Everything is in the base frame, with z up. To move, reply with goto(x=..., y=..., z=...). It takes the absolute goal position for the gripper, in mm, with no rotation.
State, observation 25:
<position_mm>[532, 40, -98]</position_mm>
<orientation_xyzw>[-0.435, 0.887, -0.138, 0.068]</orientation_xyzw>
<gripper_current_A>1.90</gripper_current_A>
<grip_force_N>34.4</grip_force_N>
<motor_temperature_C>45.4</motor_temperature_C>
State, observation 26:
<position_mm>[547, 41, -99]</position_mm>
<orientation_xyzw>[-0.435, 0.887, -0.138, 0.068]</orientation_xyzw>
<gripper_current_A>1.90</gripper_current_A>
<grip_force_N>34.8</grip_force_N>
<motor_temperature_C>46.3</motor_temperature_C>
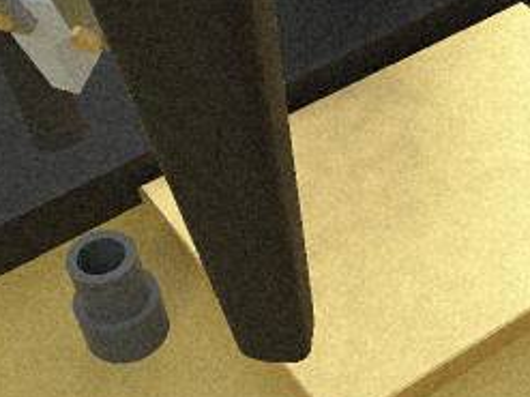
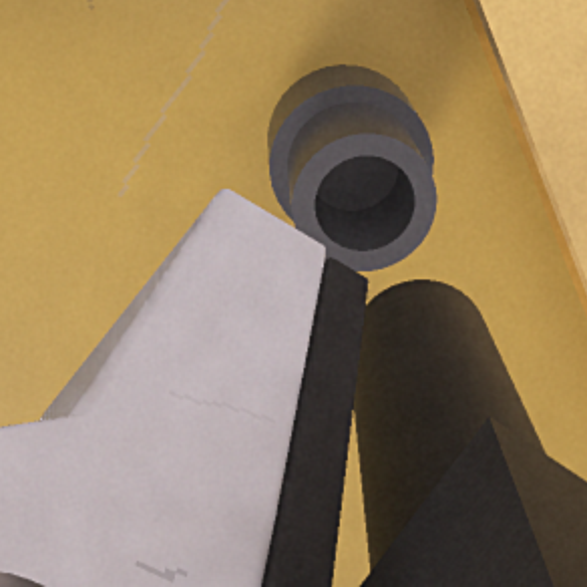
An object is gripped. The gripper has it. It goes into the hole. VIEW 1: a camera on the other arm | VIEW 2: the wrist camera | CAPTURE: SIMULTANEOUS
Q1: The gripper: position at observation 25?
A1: [532, 40, -98]
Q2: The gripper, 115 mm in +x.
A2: goto(x=662, y=41, z=-99)
